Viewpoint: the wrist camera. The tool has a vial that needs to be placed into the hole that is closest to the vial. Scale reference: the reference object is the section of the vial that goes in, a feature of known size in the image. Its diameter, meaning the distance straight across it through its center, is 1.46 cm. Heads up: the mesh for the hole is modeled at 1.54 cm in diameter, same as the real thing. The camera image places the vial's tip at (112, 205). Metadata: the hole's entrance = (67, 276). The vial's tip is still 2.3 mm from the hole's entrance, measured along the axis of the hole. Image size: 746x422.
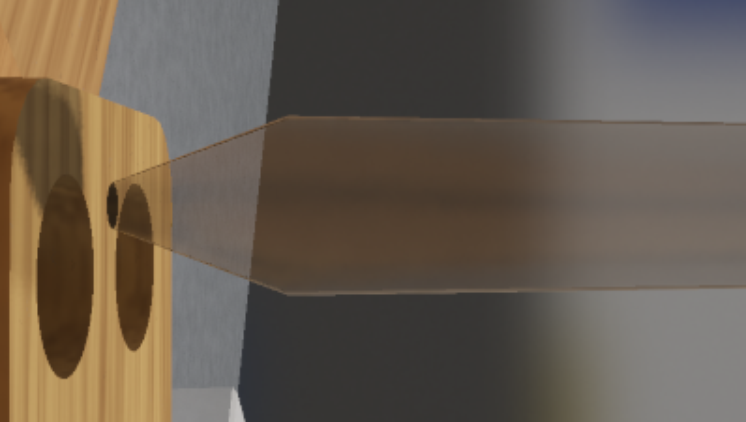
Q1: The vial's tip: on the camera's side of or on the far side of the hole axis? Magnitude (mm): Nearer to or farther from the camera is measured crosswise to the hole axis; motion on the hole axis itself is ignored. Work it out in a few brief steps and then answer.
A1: Leading end at (112, 205), hole at (67, 276)
Gap along the axis ≈ 2.3 mm
Pushed straight in, it lands at (80, 205)
Its miss has a component of 12.9 px away from the camera
Scale that way ≈ 3.59 px/mm
Offset = 12.9 / 3.59 = 3.6 mm
Answer: 3.6 mm to the far side
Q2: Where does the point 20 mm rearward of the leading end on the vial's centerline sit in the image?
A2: (377, 205)
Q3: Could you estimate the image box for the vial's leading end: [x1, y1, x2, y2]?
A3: [106, 182, 118, 228]
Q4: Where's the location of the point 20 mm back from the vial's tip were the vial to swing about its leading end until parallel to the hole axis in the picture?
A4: (377, 205)
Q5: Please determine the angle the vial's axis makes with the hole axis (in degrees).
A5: 0
